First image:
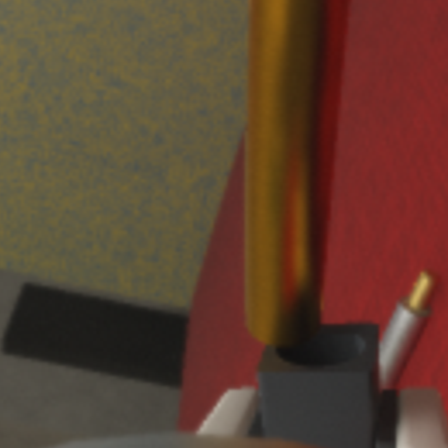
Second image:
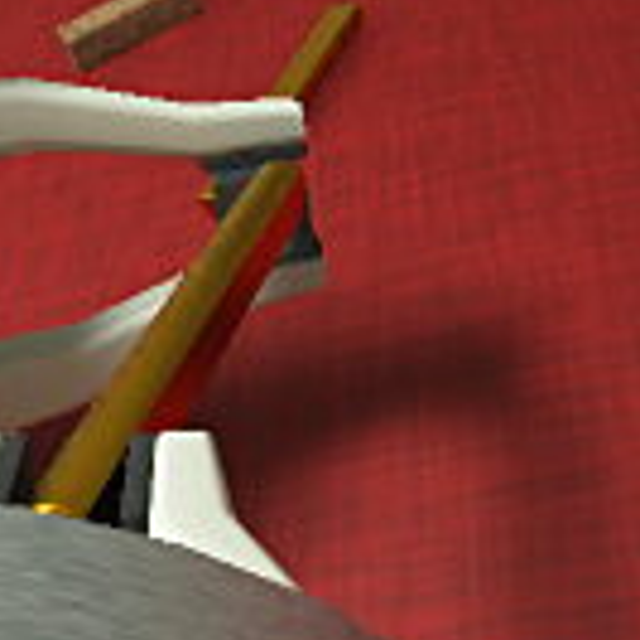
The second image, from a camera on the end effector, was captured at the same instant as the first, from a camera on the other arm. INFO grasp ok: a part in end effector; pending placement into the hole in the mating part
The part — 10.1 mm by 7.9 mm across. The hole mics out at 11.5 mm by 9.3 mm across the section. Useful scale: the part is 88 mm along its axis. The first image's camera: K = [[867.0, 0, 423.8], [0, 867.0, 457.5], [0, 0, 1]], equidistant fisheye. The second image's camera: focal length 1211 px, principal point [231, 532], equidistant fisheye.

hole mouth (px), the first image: [320, 346]
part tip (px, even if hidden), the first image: [283, 322]
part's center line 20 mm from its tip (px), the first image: [288, 198]
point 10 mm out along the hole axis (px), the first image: [315, 273]
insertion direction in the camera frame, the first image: [0.00, 0.84, 0.54]
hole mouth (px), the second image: [265, 223]
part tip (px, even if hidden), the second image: [284, 190]
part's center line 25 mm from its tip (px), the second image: [239, 259]
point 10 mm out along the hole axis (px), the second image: [268, 239]
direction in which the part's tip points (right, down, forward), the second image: [0.28, -0.61, 0.74]
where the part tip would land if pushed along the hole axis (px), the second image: [284, 187]
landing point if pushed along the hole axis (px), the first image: [284, 334]

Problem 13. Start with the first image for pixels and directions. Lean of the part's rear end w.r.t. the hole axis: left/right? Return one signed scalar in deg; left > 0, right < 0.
-5

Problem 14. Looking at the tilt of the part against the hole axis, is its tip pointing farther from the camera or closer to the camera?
farther

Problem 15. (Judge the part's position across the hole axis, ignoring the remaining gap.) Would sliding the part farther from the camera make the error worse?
Yes

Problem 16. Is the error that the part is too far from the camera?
Yes

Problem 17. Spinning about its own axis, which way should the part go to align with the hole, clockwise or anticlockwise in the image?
It should go anticlockwise.

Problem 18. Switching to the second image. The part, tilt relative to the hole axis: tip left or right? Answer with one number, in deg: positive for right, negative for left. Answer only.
17
